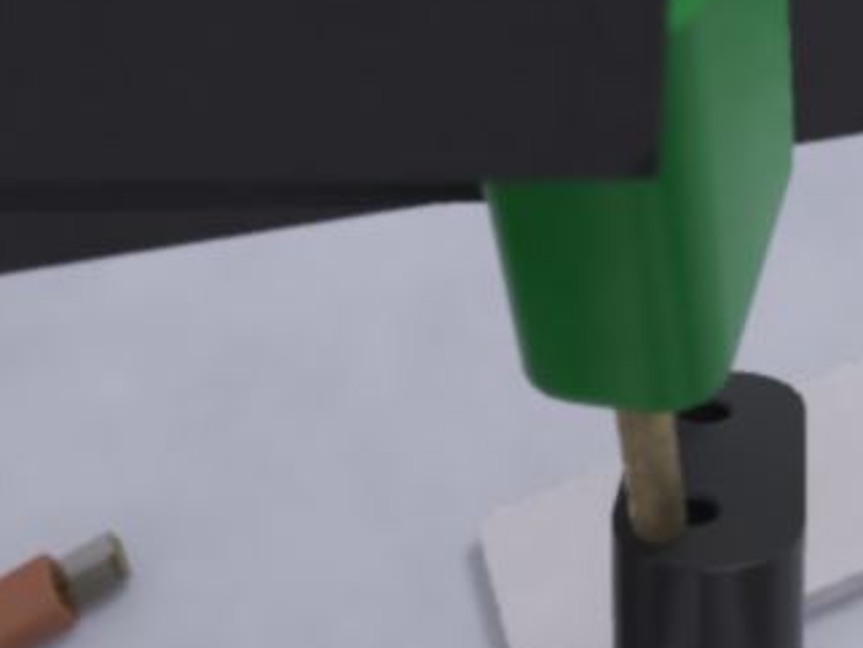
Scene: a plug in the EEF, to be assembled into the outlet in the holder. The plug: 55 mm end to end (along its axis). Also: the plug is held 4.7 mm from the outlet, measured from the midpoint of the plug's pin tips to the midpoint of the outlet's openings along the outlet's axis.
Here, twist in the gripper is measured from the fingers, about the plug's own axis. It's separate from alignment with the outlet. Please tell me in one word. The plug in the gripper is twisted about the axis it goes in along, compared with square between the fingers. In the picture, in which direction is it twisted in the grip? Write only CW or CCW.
CW
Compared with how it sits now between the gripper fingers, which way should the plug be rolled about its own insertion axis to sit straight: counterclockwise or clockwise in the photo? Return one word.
counterclockwise
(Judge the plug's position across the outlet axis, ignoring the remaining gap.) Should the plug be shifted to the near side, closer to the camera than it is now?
No
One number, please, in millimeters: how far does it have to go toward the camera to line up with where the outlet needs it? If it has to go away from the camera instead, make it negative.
-5.1 mm
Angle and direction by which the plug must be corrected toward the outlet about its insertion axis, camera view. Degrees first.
11° counterclockwise
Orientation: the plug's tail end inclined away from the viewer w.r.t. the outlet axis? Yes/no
No
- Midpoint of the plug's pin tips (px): [688, 433]
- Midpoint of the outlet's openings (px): [696, 456]
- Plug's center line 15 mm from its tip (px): [674, 310]
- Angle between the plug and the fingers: 86 deg
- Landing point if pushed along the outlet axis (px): [688, 483]
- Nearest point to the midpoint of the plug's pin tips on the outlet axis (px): [696, 408]
